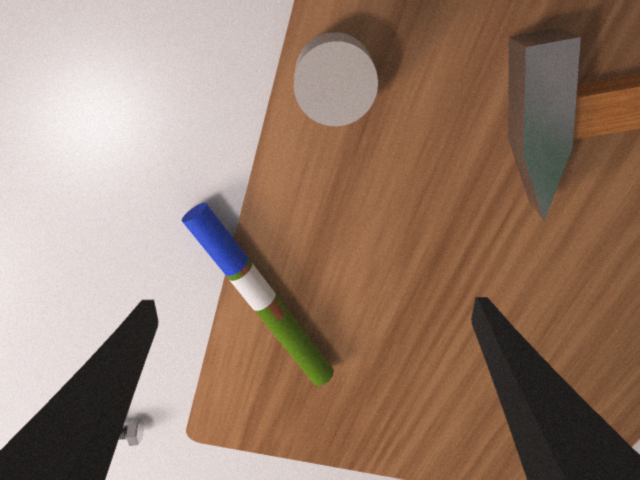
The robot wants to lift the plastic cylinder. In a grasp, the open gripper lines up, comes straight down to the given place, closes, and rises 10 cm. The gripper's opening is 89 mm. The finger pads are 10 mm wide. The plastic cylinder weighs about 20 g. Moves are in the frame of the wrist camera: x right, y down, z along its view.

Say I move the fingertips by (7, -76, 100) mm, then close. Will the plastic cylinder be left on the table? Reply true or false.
true
